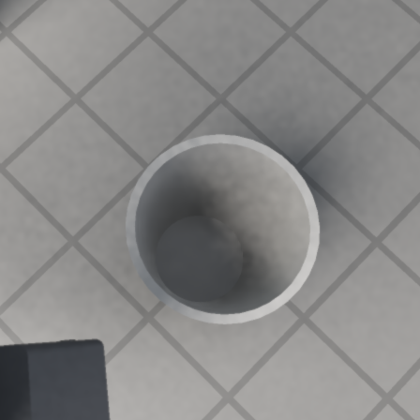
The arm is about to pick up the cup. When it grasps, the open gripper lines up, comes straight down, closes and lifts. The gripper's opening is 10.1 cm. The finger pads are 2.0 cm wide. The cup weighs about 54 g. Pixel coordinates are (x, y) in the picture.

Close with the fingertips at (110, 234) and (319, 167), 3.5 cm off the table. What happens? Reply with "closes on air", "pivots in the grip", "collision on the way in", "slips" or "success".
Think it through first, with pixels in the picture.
Way in: clear.
The fingers overlap it by 4.5 cm from their tips.
Width at the pads: 6.4 cm
Once gripped, the pads press on it about 20° from head-on.
Weight: about 54 g
Center of mass: (207, 246), 2.0 cm horizontally from the middle of where it's gripped
The pads can hold that.
Answer: success
